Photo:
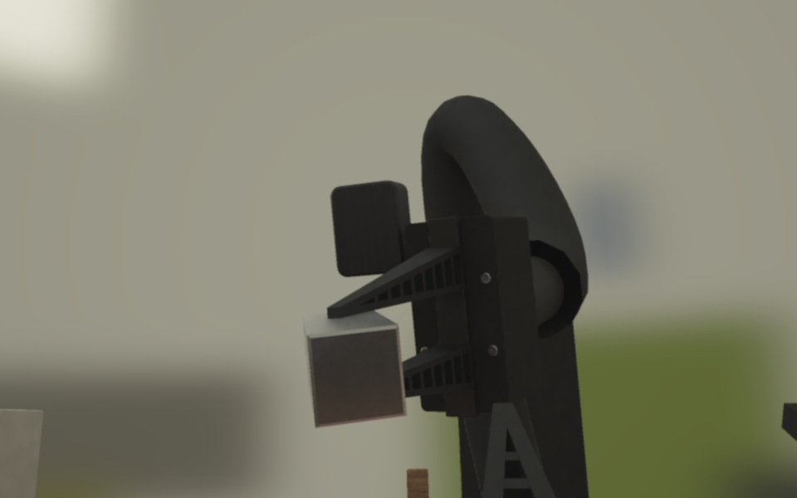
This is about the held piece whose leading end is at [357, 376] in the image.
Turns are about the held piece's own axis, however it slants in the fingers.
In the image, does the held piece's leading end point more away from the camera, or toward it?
toward
